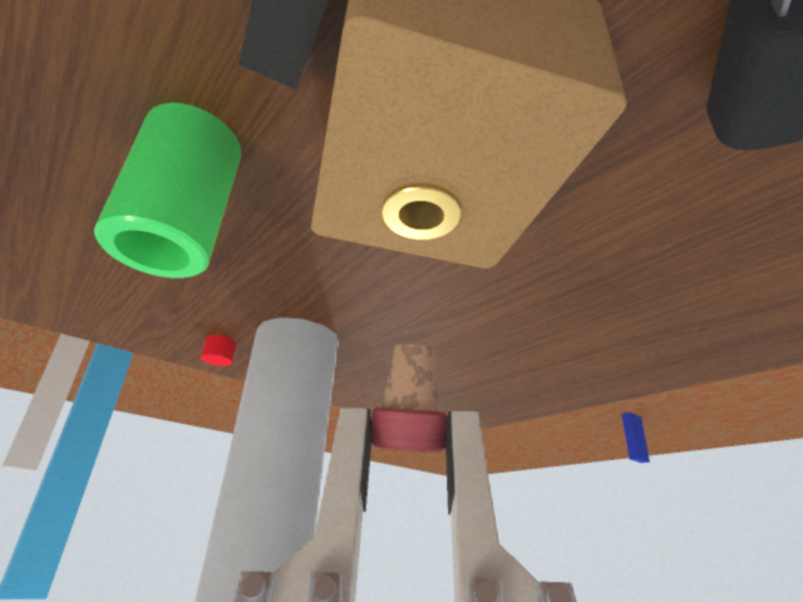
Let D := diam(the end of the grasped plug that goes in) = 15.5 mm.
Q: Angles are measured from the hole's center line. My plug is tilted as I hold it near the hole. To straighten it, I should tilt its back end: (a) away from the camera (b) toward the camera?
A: b

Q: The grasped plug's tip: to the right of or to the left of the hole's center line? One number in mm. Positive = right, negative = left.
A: -0.3

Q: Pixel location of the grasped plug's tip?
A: (414,347)

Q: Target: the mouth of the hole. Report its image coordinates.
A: (421,215)

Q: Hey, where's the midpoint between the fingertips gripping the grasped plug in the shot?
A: (408,422)

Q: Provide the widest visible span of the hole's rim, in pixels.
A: 46

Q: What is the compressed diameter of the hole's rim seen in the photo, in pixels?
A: 30

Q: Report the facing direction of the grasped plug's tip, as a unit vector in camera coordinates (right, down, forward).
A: [0.07, -0.97, 0.22]

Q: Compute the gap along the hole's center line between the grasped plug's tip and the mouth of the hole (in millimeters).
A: 49.8

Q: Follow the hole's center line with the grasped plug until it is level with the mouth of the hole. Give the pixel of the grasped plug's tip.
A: (420,215)
